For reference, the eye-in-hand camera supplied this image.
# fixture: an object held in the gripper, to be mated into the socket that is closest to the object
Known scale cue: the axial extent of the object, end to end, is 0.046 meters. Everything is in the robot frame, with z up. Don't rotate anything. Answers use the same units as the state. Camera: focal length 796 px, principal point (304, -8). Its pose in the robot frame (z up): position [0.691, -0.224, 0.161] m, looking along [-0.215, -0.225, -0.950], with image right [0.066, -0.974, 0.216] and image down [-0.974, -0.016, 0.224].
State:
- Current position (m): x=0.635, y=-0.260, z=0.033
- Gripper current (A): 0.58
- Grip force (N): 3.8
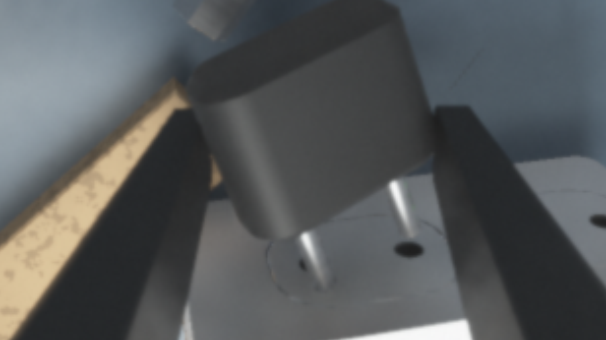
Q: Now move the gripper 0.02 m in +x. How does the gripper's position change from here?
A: x=0.020, y=0.000, z=0.000
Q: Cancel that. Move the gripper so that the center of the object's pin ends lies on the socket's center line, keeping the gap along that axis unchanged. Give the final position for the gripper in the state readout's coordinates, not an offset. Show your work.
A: Now at x=0.635, y=-0.260, z=0.033
Move by x=0.000, y=0.000, z=-0.006
x: 0.635 + 0.000 = 0.635
y: -0.260 + 0.000 = -0.260
z: 0.033 - 0.006 = 0.027
=> x=0.635, y=-0.260, z=0.027
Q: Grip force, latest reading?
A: 3.8 N
